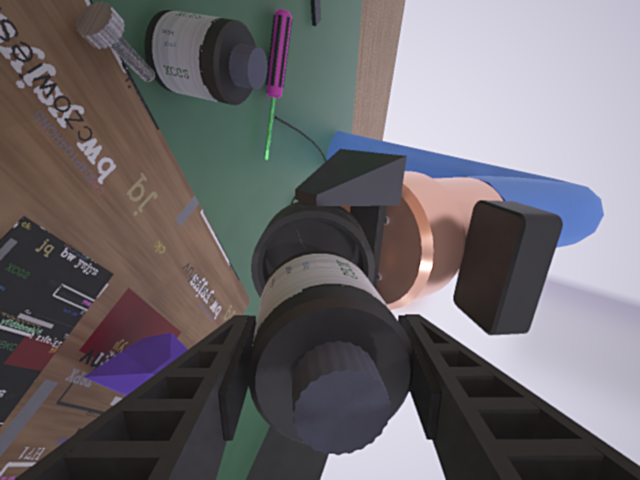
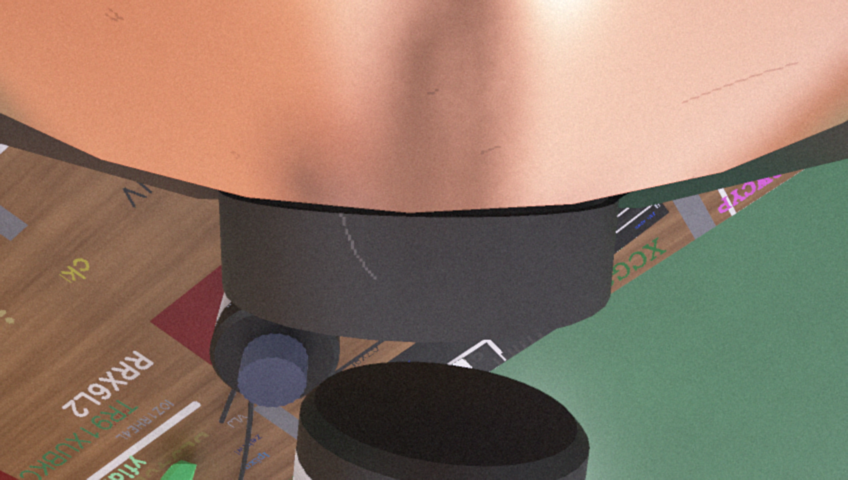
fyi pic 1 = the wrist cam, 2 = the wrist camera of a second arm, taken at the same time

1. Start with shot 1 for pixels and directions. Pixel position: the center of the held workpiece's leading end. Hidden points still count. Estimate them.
[316, 302]
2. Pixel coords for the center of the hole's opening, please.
[312, 271]
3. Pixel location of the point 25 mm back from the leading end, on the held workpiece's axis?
[323, 332]
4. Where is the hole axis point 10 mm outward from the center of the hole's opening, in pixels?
[312, 280]
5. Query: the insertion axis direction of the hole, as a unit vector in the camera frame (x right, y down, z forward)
[0.00, -0.30, 0.95]
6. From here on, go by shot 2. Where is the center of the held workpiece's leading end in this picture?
[444, 402]
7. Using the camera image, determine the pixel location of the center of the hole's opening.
[417, 274]
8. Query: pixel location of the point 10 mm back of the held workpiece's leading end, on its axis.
[438, 463]
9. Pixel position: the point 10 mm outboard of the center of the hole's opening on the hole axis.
[415, 335]
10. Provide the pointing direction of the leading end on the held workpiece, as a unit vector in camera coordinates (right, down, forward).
[0.10, -0.99, -0.09]
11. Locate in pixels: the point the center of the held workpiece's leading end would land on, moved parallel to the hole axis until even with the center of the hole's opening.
[448, 278]
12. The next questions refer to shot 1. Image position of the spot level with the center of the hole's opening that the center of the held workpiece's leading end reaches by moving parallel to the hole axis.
[316, 281]
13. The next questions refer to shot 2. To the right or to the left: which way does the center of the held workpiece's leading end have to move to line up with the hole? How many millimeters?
4.9 mm left
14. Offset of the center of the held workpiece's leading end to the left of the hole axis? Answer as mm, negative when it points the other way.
-4.9
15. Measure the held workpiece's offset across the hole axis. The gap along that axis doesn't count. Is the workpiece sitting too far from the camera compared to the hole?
No
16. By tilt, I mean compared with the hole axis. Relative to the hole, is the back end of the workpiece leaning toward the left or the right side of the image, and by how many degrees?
Toward the left side, 4.5 degrees
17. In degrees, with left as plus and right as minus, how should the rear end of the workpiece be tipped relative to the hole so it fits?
-4.5°
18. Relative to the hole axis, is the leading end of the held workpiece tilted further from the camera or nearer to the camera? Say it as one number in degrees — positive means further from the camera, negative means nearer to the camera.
+6.0
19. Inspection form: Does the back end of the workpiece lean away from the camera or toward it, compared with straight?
The back end leans 6.0° toward the camera.
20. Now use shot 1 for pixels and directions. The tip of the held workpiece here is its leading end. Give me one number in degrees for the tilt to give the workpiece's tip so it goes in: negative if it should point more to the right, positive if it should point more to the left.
-6.0°
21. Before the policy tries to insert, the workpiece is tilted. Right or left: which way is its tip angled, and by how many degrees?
Left, 6.0 degrees
